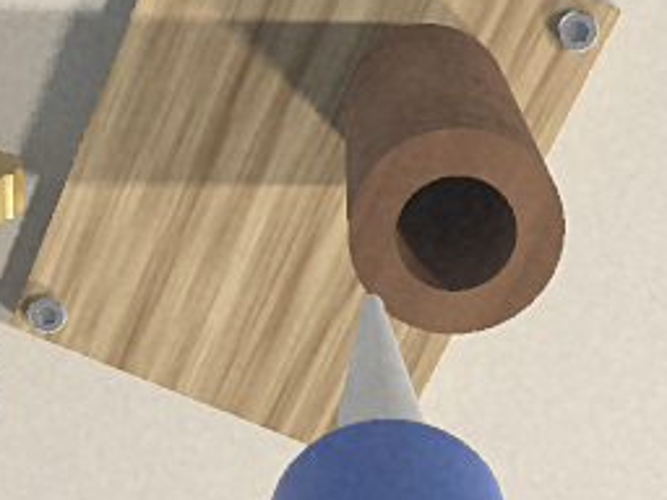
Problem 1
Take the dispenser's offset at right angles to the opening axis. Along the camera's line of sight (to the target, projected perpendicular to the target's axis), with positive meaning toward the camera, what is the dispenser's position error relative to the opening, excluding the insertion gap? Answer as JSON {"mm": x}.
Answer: {"mm": 4.2}
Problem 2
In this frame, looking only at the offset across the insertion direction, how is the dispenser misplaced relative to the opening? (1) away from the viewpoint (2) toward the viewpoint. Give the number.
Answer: 2
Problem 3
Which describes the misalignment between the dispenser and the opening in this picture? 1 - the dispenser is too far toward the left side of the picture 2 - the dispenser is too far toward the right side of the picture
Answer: 1
